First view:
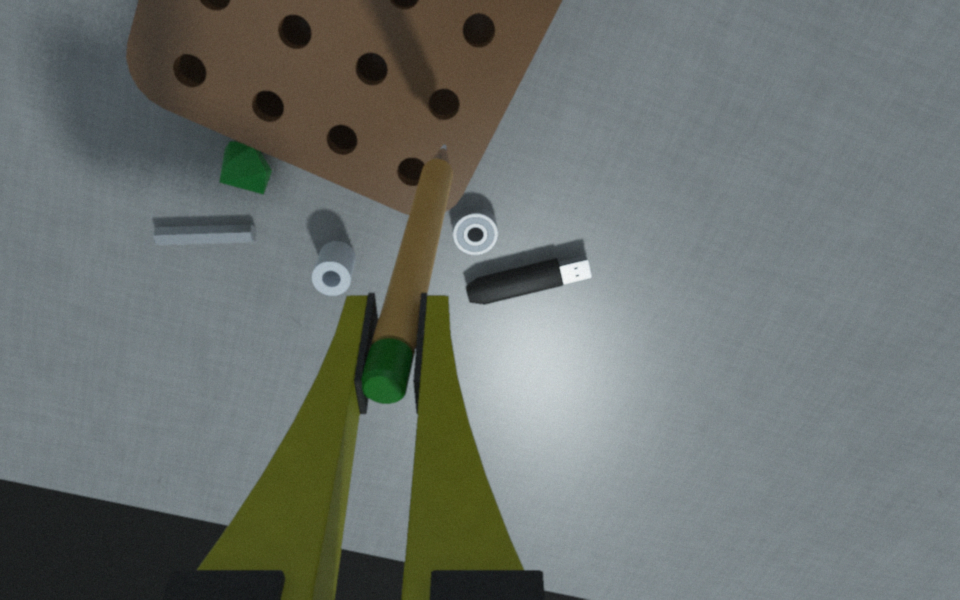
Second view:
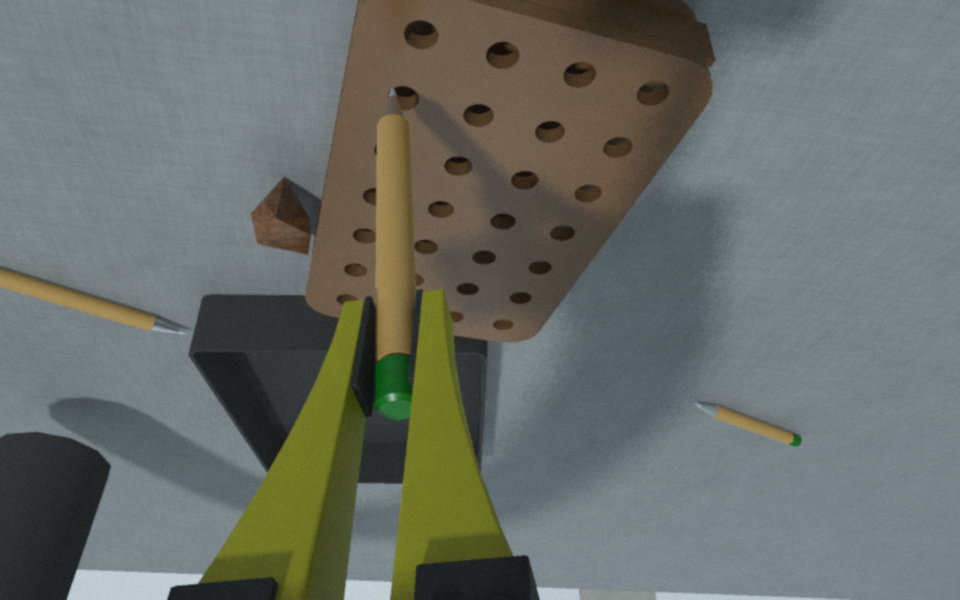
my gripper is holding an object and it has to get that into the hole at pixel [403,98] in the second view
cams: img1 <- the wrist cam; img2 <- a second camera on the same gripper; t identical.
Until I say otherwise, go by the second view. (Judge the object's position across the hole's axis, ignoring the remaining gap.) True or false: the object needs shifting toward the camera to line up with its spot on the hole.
False

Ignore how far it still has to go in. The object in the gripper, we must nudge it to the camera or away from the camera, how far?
Away from the camera, 10.9 mm.

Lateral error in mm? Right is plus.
-3.7 mm

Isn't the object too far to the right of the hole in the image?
No

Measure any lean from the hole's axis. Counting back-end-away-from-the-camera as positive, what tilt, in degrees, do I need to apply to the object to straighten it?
9.1 degrees

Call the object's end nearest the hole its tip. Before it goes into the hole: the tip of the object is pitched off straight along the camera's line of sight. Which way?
Away from the lens

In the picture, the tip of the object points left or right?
left

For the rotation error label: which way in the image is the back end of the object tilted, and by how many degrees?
Right, 3.7°

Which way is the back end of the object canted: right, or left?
It's canted right.
